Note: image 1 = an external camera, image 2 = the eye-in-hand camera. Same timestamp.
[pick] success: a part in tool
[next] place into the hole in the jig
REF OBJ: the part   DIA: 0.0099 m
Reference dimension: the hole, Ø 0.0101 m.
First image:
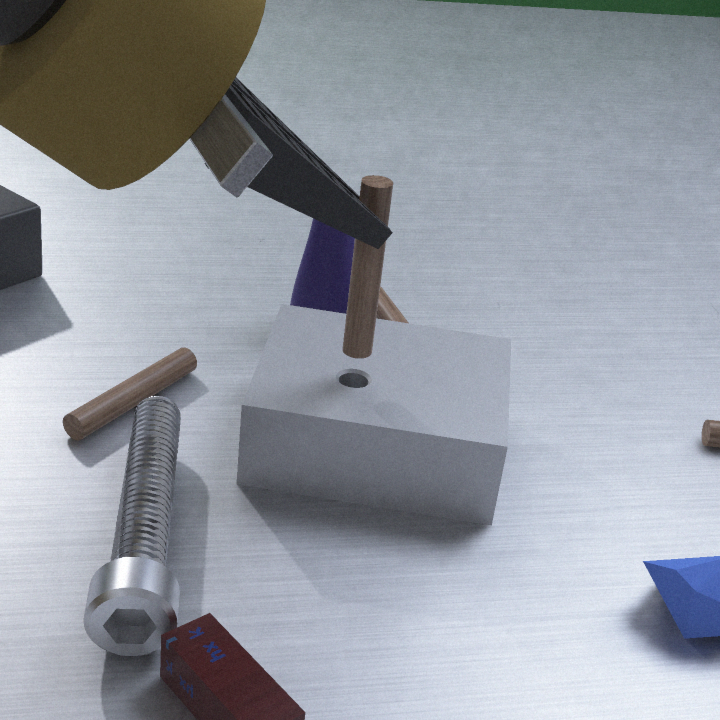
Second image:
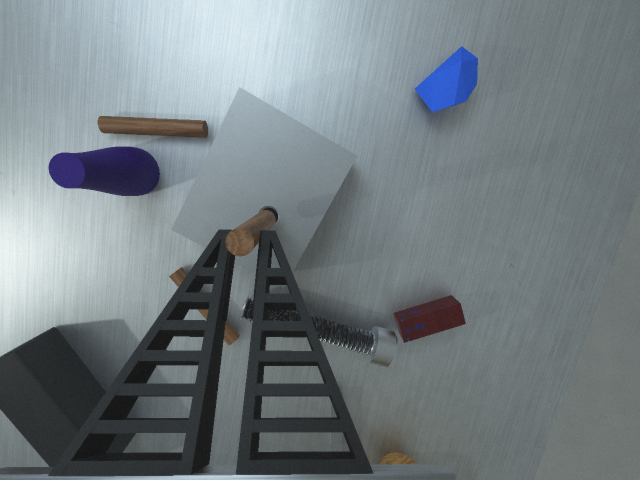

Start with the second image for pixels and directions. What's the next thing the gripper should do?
It's lined up and straight, so push it straight in.
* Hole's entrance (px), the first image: (353, 378)
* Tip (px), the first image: (357, 350)
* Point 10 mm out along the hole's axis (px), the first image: (356, 352)
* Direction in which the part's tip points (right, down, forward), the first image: [-0.10, 0.86, 0.51]
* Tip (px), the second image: (266, 219)
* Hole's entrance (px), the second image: (268, 216)
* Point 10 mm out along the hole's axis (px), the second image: (266, 219)
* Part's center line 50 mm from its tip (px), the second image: (246, 237)
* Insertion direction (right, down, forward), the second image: [-0.03, -0.20, 0.98]
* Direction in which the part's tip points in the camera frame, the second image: [-0.03, -0.20, 0.98]
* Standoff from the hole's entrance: 11 mm
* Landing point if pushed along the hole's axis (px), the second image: (268, 216)
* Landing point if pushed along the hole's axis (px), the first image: (353, 378)
